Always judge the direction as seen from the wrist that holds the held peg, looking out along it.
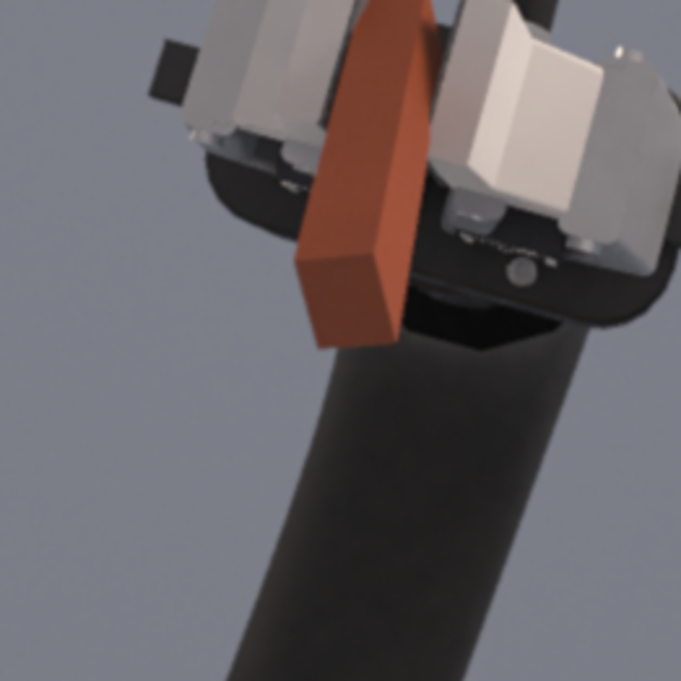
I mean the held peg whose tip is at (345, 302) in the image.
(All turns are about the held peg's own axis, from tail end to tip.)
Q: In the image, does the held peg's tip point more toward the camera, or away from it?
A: toward
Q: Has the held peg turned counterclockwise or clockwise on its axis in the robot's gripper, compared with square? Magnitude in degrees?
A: 20° clockwise
